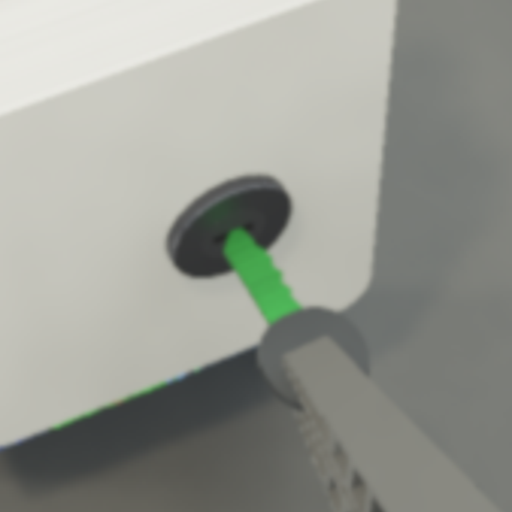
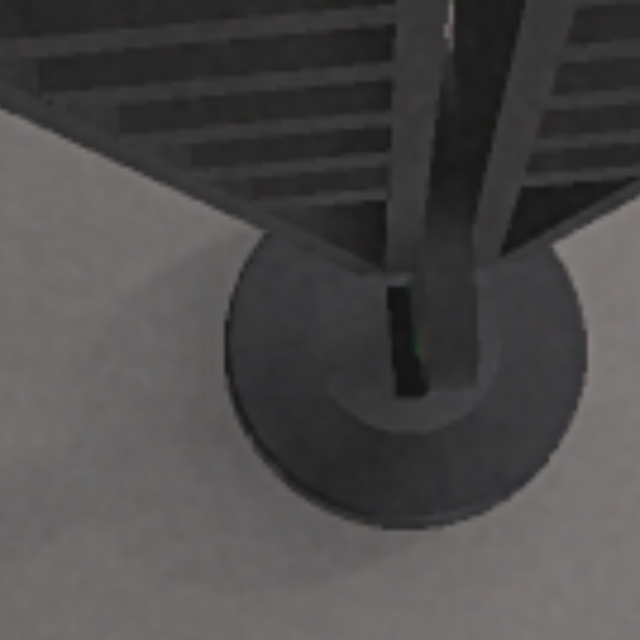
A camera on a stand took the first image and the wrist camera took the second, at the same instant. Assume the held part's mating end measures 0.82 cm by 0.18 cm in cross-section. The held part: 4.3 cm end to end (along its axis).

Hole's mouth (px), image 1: (233, 233)
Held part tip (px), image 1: (235, 232)
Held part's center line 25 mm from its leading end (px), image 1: (295, 329)
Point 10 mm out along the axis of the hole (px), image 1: (255, 270)
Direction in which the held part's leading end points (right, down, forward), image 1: [-0.46, -0.67, 0.58]
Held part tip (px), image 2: (425, 337)
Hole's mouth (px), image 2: (406, 341)
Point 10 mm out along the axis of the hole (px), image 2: (417, 304)
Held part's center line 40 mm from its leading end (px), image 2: (438, 177)
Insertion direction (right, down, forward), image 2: [-0.02, 0.29, 0.96]
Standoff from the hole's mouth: 1 mm
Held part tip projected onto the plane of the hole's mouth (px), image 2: (424, 340)
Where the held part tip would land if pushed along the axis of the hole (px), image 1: (233, 229)
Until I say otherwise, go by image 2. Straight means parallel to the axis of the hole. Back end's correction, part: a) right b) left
a
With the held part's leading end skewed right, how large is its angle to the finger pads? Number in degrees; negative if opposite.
0
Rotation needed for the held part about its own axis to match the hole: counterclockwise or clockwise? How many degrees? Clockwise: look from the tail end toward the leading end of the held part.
Clockwise, 1 degree
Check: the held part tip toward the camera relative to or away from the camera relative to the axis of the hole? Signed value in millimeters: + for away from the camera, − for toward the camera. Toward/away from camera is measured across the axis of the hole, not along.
0
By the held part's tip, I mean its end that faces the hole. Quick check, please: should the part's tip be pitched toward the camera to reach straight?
Yes
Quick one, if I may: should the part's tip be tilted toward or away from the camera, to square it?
Toward
